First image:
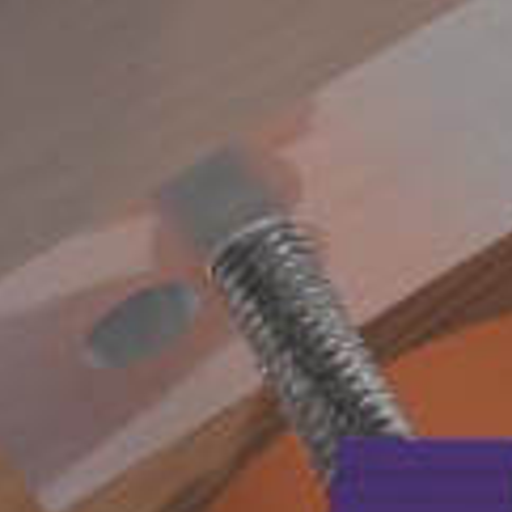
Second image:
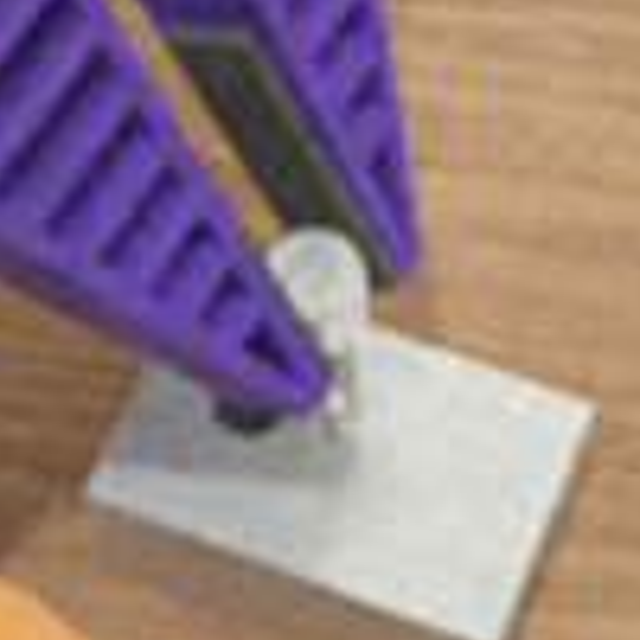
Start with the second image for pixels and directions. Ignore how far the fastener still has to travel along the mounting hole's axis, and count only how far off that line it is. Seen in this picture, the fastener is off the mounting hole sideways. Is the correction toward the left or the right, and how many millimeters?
Toward the left, 7.9 mm
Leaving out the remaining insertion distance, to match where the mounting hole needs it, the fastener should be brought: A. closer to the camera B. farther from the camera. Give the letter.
B
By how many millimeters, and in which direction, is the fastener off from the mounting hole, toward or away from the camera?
0.8 mm toward the camera
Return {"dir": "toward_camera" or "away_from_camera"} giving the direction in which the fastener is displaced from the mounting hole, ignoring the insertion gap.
{"dir": "toward_camera"}
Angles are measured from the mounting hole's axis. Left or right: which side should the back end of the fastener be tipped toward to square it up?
Right
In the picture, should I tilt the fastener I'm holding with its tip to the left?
Yes
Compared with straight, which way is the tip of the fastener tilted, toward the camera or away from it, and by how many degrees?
Away from the camera, 2°
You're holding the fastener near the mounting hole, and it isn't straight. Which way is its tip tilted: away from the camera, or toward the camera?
away
